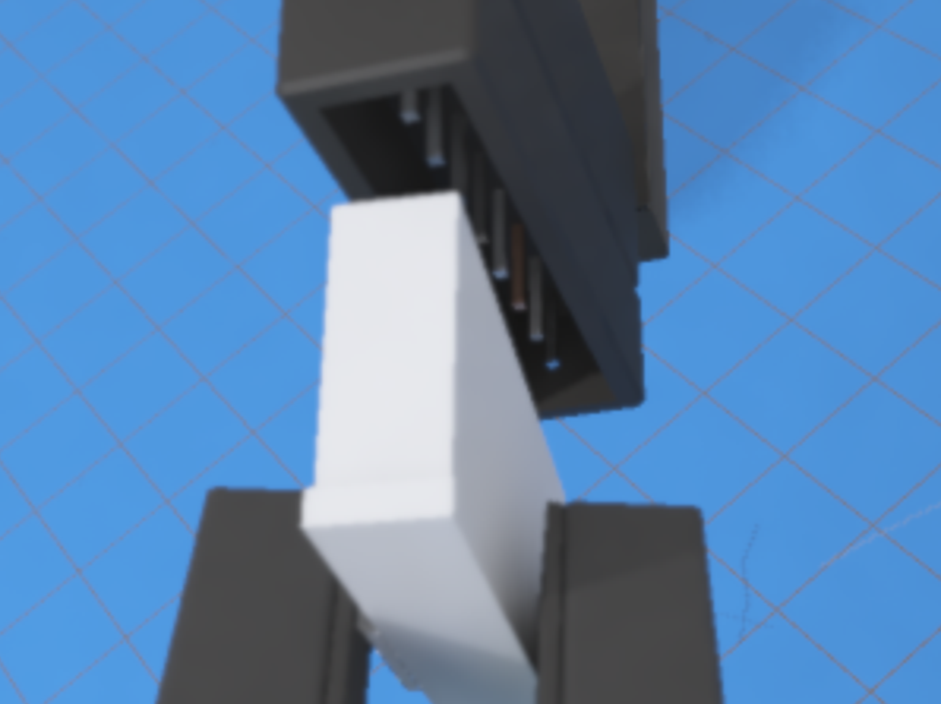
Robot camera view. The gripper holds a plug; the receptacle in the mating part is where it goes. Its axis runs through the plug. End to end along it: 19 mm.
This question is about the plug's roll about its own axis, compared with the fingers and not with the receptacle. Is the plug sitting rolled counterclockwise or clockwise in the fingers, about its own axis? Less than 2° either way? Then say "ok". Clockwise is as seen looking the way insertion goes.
Counterclockwise
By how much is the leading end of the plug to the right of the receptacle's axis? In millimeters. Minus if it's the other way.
-1.5
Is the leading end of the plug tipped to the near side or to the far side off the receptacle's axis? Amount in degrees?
2° to the far side
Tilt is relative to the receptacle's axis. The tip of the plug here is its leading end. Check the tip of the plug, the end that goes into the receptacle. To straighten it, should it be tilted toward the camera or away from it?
Toward the camera
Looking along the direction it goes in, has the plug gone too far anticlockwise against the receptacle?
No
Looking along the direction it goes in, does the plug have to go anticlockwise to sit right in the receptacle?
Yes
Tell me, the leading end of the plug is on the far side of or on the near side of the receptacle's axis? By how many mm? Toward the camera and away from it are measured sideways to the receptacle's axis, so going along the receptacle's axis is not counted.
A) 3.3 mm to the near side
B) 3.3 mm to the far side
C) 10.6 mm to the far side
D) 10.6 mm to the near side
B
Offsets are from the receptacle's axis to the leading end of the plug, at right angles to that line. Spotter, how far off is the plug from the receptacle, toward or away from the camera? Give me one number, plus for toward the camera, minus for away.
-3.3 mm
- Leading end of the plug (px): (467, 370)
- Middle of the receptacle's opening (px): (491, 277)
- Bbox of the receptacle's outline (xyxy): [317, 82, 617, 414]
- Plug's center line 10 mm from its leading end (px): (465, 515)
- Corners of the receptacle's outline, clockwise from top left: (317, 107), (451, 82), (617, 400), (518, 414)
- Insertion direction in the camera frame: [-0.02, -0.92, 0.40]
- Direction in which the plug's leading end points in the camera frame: [-0.01, -0.90, 0.43]
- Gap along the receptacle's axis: 4.7 mm
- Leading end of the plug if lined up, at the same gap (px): (491, 344)
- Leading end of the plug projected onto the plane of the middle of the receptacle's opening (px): (467, 304)
